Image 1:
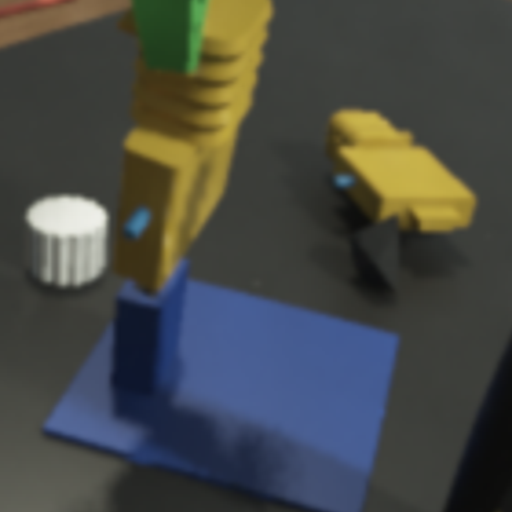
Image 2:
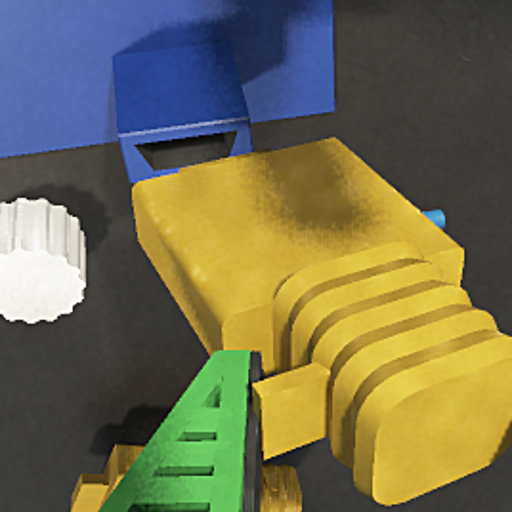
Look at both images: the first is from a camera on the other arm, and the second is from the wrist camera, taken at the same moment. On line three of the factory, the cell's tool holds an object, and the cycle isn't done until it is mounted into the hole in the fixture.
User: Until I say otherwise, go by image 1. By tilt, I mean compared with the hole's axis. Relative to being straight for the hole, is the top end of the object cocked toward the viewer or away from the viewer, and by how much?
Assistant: Toward the viewer, 18°
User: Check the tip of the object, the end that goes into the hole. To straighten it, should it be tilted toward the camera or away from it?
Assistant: Toward the camera
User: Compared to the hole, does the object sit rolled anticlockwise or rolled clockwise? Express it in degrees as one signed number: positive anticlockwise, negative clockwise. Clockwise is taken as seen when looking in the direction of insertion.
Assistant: -5
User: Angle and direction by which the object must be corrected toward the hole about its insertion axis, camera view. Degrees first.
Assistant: 5° counterclockwise
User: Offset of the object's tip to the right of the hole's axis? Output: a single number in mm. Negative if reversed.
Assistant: 2.3
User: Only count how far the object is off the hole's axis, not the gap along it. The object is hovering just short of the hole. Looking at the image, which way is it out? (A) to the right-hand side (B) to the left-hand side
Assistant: A
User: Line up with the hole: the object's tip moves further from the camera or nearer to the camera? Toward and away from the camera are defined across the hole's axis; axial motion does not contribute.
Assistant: Further
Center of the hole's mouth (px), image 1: (153, 277)
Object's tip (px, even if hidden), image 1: (165, 249)
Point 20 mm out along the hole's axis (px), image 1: (160, 208)
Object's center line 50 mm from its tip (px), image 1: (193, 88)
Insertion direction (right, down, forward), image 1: [-0.06, 0.73, 0.68]
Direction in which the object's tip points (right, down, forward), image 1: [-0.07, 0.48, 0.87]
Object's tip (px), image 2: (224, 170)
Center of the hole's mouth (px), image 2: (188, 151)
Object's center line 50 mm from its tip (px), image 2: (364, 331)
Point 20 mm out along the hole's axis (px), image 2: (199, 219)
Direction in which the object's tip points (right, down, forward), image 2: [-0.47, -0.56, 0.68]
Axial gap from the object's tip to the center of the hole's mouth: 12.4 mm
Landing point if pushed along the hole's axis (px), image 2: (216, 130)
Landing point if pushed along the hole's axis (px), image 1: (161, 292)
